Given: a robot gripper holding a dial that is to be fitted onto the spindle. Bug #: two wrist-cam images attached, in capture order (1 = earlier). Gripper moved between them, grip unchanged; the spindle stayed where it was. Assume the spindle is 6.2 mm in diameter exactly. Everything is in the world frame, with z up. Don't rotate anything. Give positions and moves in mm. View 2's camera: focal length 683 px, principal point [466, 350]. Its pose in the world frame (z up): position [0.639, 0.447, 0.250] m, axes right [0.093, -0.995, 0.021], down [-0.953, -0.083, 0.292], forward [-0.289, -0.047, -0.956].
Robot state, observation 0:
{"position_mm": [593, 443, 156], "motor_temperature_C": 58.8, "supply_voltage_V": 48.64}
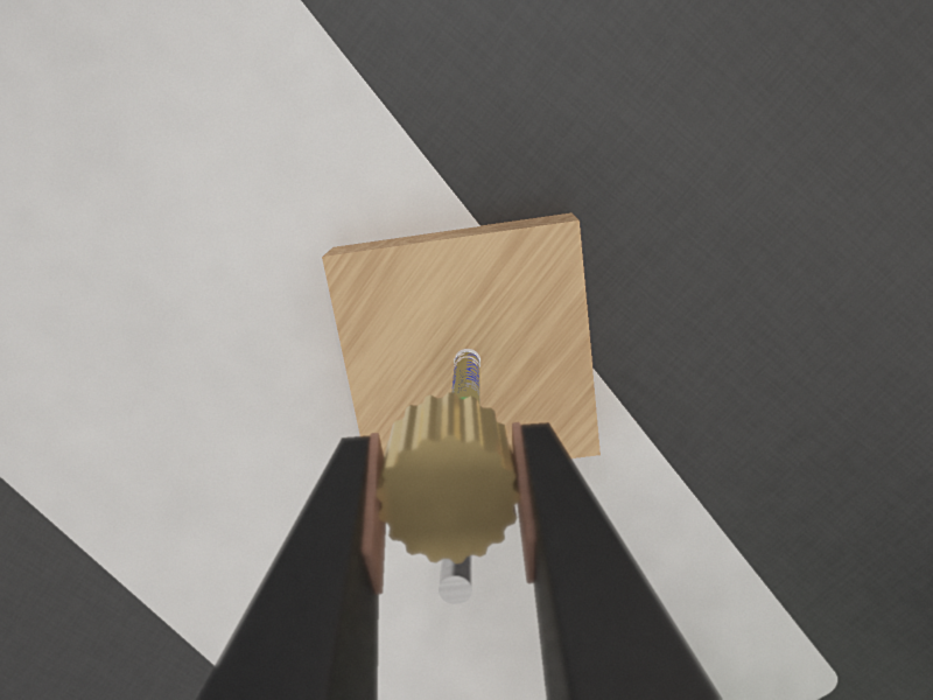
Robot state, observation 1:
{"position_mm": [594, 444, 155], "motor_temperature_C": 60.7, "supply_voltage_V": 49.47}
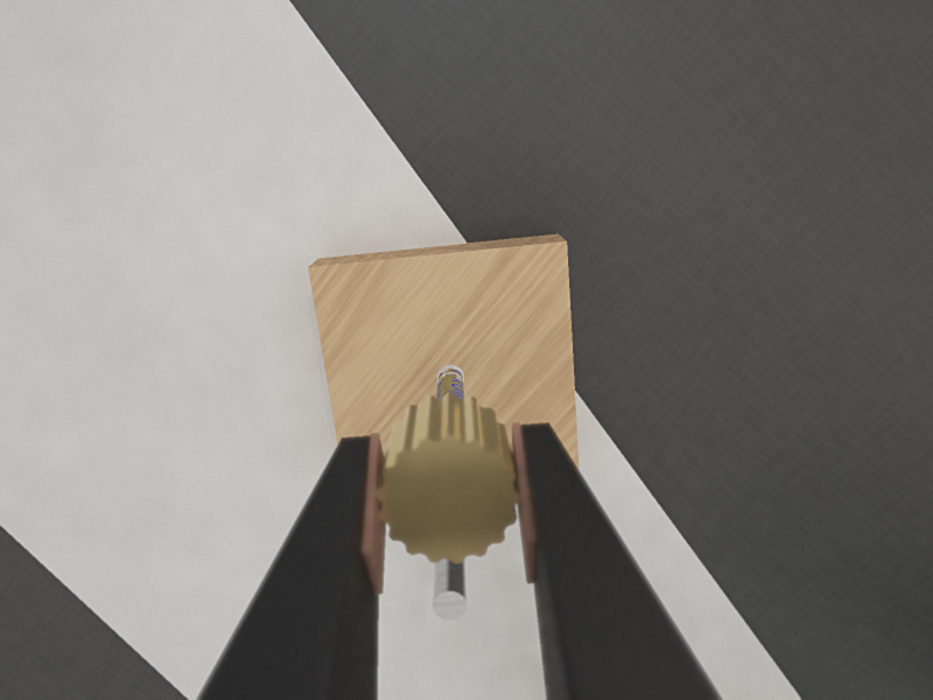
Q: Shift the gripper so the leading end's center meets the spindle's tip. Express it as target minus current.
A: [-33, -3, -5]

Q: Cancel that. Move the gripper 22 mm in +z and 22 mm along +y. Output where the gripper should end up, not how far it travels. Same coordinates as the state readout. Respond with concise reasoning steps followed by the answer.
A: Now at [594, 444, 155]
Move by [0, 22, 22]
x: 594 + 0 = 594
y: 444 + 22 = 466
z: 155 + 22 = 177
=> [594, 466, 177]
